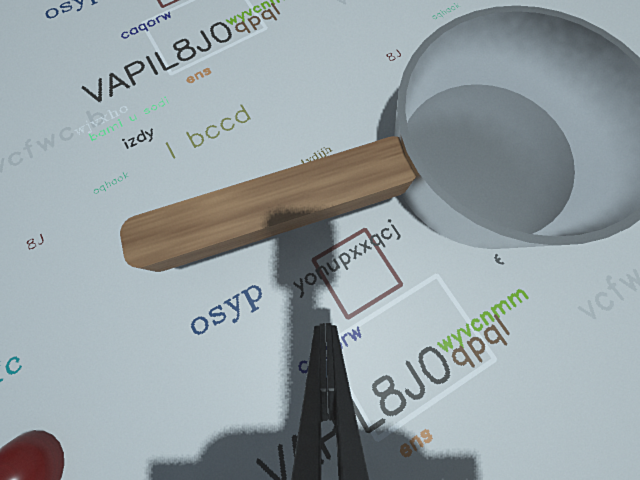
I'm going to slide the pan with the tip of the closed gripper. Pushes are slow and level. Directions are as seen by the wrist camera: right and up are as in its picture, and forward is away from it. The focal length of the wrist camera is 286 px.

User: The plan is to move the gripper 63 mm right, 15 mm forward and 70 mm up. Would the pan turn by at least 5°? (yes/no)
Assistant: no

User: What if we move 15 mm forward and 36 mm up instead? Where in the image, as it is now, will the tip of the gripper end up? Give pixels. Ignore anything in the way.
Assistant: (325, 242)
